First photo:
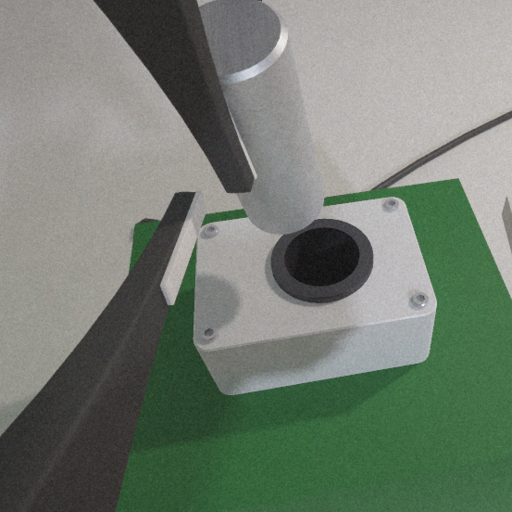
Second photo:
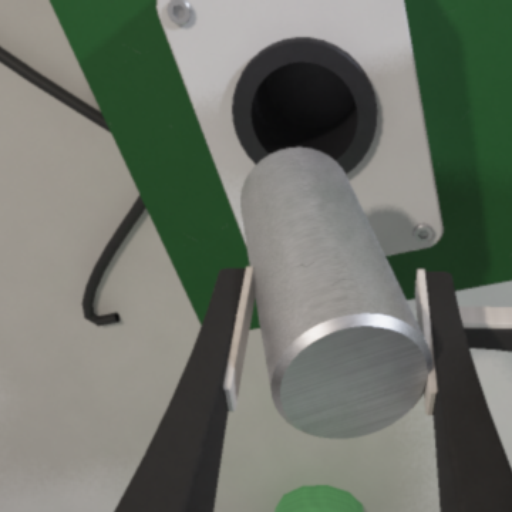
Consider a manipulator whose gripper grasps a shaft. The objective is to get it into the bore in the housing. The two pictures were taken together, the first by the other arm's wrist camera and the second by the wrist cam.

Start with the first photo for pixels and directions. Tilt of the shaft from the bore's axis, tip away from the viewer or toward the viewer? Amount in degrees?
Away, 12.1 degrees
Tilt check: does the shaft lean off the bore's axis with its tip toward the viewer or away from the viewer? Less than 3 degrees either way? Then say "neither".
Away
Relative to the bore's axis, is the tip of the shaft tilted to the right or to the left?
Right
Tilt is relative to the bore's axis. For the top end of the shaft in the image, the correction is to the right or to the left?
right
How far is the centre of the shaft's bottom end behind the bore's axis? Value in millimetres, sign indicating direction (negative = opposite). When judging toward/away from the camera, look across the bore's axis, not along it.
2.8
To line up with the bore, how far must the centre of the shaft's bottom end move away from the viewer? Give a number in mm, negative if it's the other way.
-2.8
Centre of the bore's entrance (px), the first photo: (321, 255)
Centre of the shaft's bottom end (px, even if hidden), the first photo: (285, 201)
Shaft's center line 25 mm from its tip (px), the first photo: (267, 151)
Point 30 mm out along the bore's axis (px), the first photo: (313, 193)
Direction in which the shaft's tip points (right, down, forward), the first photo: [0.06, 0.45, 0.89]
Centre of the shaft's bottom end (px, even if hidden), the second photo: (295, 199)
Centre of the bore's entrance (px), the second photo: (304, 118)
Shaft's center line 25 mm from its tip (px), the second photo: (313, 256)
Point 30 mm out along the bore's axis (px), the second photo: (293, 166)
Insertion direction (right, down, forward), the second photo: [0.03, -0.61, 0.79]
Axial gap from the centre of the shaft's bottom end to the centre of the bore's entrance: 25.7 mm
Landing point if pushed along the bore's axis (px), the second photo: (304, 155)
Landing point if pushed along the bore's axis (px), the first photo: (295, 253)
